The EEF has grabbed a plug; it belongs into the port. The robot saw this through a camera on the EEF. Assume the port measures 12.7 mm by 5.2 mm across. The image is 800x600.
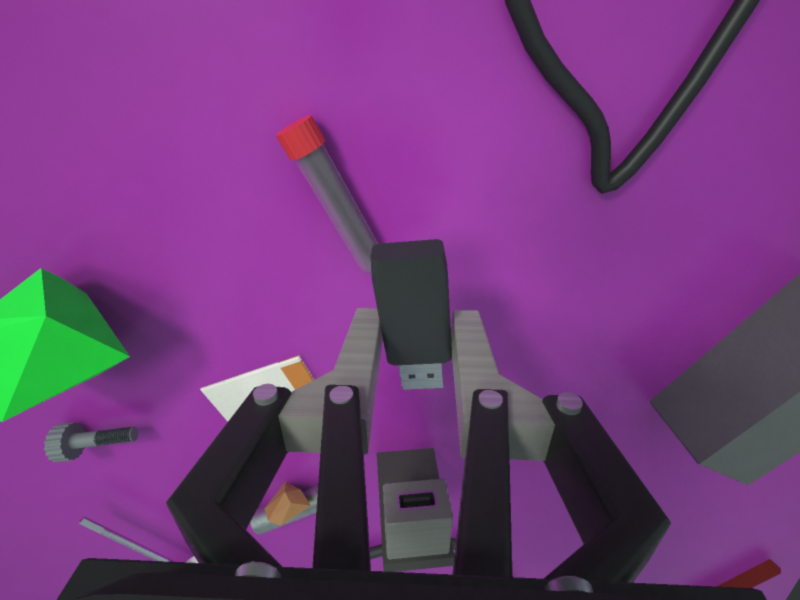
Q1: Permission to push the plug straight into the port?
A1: No. Swing the plug's tail end 6 degrees right and 6 degrees away from the camera, pivoting on its tip. Twist it 8 degrees counterclockwise, as seen from its tail end. Shift the plug 0.7 mm left and 1.8 mm toward the camera. Then push it straight in.

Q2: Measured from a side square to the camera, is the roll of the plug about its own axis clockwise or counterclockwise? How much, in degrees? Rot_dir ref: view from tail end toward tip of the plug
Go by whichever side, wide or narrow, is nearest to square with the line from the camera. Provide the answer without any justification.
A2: Clockwise, 5 degrees

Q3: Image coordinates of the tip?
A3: [422, 383]

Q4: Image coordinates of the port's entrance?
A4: [417, 500]

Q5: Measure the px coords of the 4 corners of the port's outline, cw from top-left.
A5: [398, 495], [433, 492], [435, 505], [400, 508]

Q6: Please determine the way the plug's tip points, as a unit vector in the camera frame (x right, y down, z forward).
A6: [0.11, 0.77, 0.63]

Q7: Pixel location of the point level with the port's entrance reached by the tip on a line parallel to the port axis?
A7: [419, 495]

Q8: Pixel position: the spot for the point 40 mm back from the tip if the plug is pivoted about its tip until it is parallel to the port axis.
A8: [427, 261]
